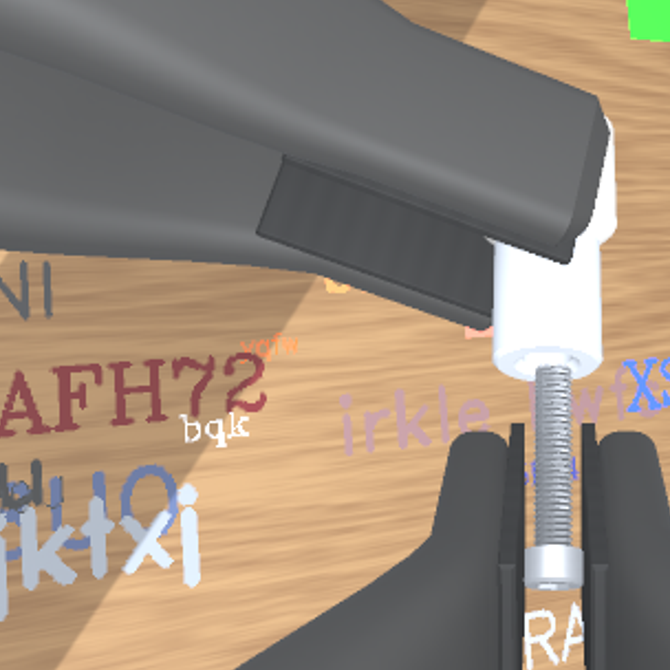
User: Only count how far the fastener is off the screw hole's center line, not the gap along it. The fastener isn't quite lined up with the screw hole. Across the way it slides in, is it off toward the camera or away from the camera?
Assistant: toward

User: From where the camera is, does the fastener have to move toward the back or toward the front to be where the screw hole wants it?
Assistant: back
